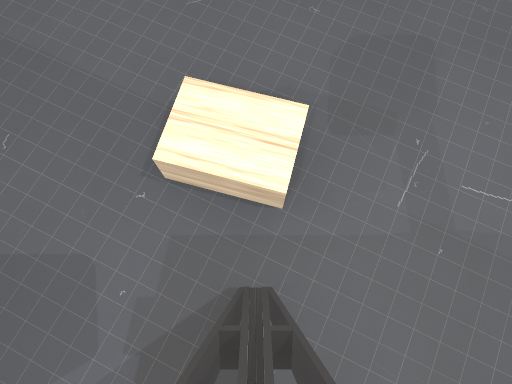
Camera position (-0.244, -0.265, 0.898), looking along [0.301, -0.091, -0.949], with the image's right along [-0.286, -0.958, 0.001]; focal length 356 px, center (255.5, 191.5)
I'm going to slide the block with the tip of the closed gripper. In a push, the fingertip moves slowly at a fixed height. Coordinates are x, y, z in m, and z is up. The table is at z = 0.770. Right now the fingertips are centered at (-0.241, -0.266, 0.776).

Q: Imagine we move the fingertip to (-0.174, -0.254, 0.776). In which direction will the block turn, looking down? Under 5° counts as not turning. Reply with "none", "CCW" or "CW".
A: CW

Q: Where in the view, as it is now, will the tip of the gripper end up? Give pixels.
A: (175, 133)

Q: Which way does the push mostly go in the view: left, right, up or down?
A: up

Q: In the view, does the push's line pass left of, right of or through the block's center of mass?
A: Left of it

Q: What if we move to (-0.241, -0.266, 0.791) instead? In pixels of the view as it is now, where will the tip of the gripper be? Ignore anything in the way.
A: (255, 296)

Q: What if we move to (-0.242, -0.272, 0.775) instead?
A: (274, 297)
